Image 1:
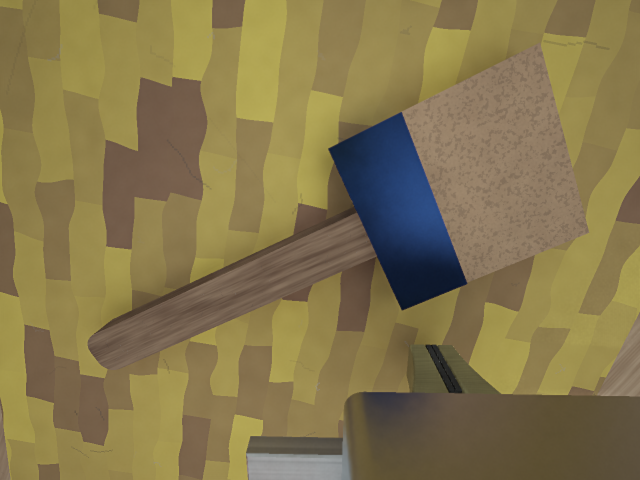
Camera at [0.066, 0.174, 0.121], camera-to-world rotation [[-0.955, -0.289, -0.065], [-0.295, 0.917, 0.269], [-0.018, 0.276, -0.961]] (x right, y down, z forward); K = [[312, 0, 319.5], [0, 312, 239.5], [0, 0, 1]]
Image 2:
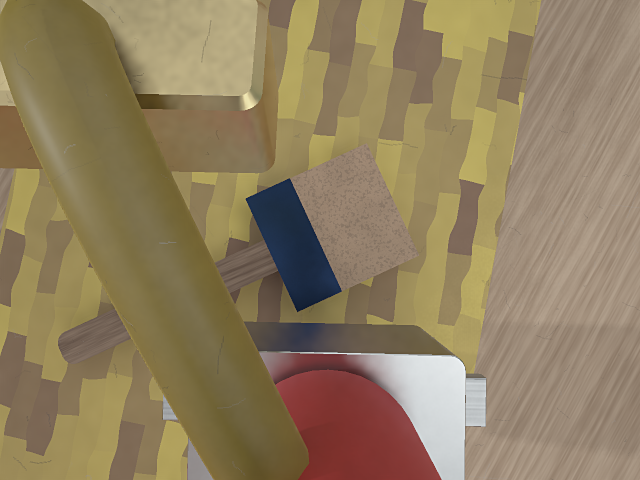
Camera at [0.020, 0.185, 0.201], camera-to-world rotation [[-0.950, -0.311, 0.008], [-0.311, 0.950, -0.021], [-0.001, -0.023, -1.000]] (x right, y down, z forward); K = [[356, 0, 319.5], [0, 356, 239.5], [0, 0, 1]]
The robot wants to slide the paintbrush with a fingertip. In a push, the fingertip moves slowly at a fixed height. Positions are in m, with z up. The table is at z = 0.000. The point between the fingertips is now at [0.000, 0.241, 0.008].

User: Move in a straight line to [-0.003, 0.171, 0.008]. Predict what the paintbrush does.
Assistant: It slides, and turns counterclockwise by about 15° (seen from above).

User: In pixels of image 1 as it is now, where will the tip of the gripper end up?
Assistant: [511, 203]

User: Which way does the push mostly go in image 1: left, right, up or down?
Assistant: up

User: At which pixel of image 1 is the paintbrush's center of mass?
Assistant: [369, 229]

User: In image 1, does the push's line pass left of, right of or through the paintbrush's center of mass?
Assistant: Right of it
